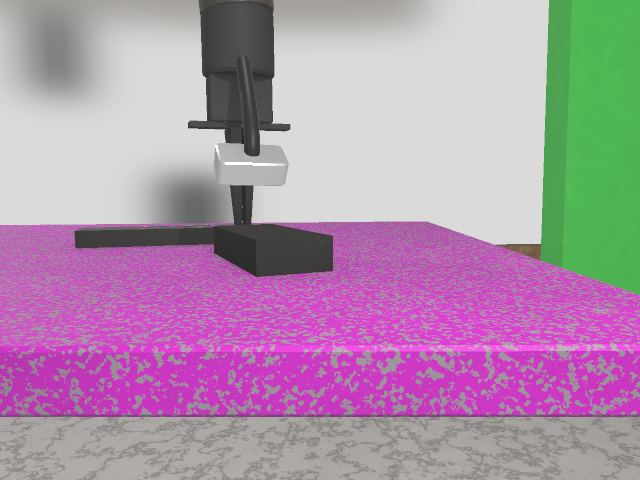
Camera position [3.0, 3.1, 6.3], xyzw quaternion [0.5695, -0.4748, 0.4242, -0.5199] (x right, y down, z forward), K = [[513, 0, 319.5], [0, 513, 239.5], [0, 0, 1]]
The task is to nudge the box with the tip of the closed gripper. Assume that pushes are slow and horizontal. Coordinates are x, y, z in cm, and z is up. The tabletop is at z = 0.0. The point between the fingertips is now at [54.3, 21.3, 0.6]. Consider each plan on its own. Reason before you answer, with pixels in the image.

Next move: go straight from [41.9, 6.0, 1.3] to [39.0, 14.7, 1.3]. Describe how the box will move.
Center of mass: [265, 245]
Path: [379, 253] to [258, 256]
Looking along the push, its line passes 7.0 cm left of the center of mass.
Pushing on the left turns it clockwise.
Answer: It slides, and turns clockwise by about 30° (seen from above).

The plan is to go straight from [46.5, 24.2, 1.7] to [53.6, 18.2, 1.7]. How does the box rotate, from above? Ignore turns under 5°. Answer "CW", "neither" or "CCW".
Center of mass: [265, 245]
Path: [184, 240] to [269, 234]
Looking along the push, its line passes 6.4 cm left of the center of mass.
Pushing on the left turns it clockwise.
Answer: CW

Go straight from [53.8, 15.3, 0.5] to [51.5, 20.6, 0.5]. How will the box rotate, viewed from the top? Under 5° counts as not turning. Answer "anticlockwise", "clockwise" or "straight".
Center of mass: [265, 245]
Path: [297, 245] to [240, 247]
Looking along the push, its line passes 6.8 cm right of the center of mass.
Pushing on the right turns it counterclockwise.
Answer: anticlockwise

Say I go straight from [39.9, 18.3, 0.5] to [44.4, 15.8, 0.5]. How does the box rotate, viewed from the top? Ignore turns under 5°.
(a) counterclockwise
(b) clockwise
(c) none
Center of mass: [265, 245]
Path: [216, 264] to [265, 257]
Looking along the push, its line passes 1.2 cm right of the center of mass.
Pushing on the right turns it counterclockwise.
Answer: a

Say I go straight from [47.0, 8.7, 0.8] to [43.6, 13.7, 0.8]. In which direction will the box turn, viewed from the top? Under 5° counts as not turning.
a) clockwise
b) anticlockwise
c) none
Center of mass: [265, 245]
Path: [353, 252] to [286, 256]
Looking along the push, its line passes 3.3 cm left of the center of mass.
Pushing on the left turns it clockwise.
Answer: a

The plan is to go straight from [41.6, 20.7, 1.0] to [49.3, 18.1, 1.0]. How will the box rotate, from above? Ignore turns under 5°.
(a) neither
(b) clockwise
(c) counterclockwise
Center of mass: [265, 245]
Path: [197, 255] to [257, 245]
Looking along the push, its line passes 2.8 cm left of the center of mass.
Pushing on the left turns it clockwise.
Answer: b

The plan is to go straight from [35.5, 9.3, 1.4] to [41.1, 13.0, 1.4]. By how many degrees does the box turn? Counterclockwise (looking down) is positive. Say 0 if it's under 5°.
Center of mass: [265, 245]
Path: [321, 263] to [287, 252]
The line of the push goes through the center of mass.
That leaves almost no lever to turn it.
Answer: 0
